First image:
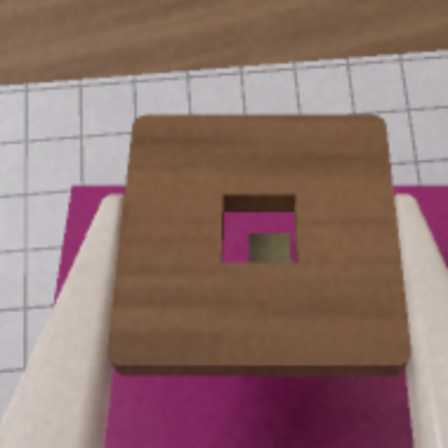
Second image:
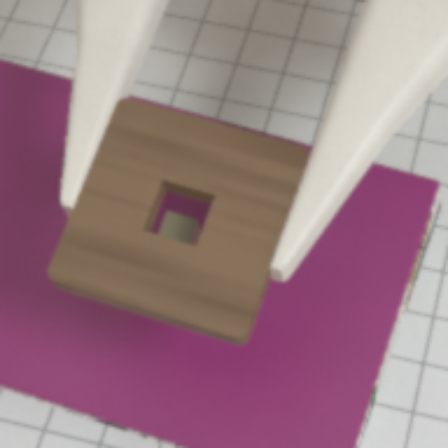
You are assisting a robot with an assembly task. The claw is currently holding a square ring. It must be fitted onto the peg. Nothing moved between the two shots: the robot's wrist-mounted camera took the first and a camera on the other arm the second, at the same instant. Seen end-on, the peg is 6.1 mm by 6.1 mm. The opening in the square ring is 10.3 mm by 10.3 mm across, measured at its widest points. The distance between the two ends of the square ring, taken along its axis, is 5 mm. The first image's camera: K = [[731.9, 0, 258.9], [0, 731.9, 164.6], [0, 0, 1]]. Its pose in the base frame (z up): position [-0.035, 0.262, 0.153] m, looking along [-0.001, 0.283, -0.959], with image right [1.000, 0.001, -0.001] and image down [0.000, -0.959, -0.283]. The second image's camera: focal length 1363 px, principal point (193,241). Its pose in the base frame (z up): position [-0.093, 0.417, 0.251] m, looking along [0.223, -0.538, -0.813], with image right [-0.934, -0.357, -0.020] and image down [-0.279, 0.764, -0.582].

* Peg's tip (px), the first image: (269,252)
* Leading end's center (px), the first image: (259,243)
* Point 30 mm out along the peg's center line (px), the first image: (272,138)
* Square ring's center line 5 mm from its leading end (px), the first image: (259,228)
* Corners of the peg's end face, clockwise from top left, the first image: (249,233), (289,233), (290,271), (248,271)
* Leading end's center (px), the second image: (182,223)
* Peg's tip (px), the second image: (176,229)
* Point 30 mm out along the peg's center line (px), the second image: (154,163)
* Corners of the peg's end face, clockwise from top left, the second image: (167,210), (197,219), (186,249), (155,239)
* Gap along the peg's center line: 3.5 mm
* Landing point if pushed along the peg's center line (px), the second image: (184,230)
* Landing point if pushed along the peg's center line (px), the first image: (259,254)
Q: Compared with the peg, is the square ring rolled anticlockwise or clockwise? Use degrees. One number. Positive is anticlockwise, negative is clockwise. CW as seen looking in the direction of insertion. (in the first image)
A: 0
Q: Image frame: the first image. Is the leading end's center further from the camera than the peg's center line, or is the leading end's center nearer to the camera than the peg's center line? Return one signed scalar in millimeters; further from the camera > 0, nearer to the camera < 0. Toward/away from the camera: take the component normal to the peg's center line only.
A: -0.4
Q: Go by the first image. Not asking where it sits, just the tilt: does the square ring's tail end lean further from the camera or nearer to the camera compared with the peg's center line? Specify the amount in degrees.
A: 0°
